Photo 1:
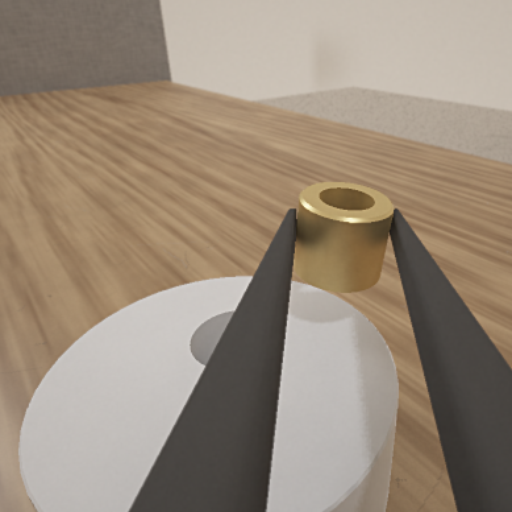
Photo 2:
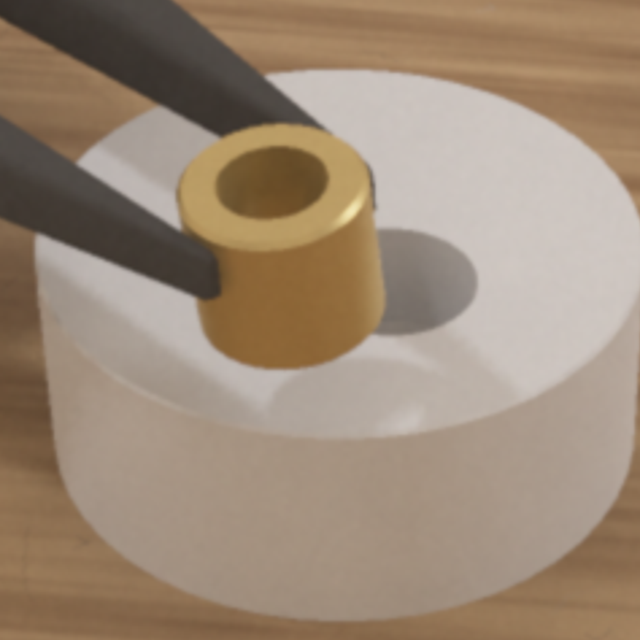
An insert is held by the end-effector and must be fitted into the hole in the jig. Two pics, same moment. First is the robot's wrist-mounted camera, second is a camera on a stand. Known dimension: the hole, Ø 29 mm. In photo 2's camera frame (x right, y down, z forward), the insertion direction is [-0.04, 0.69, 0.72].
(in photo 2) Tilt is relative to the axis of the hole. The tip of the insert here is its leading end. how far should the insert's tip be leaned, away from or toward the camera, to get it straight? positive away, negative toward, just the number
-3°
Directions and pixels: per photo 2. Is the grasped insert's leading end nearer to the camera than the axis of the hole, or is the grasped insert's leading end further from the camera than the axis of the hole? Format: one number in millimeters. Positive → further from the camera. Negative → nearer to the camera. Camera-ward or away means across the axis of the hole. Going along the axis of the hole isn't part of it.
-30.6
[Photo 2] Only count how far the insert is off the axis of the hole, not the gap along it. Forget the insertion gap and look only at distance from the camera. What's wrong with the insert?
Too close to the camera.
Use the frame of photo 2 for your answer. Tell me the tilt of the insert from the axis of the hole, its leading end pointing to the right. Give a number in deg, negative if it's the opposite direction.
5
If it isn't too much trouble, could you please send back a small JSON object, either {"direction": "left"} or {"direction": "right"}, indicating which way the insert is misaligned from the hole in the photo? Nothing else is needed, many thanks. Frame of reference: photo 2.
{"direction": "left"}
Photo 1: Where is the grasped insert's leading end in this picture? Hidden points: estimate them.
[336, 266]
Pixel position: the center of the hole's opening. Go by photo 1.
[236, 337]
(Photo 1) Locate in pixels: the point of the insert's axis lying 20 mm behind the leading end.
[345, 210]
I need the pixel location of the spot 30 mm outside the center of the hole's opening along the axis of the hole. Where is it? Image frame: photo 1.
[227, 255]
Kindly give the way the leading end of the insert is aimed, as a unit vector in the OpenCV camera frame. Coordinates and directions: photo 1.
[-0.10, 0.88, 0.46]
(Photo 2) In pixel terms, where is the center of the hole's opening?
[390, 281]
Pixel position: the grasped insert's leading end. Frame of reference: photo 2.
[292, 306]
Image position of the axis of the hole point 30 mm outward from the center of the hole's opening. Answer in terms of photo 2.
[388, 127]
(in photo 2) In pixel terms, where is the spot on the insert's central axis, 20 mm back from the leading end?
[275, 204]
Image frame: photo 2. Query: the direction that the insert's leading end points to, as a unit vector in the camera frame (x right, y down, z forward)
[0.05, 0.64, 0.77]
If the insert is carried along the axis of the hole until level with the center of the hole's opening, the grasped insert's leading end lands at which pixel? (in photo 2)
[295, 401]
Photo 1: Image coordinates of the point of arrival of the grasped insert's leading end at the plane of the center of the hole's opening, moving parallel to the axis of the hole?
[336, 313]
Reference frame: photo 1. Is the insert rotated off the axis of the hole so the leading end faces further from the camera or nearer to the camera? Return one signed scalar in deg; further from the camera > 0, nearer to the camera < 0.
2
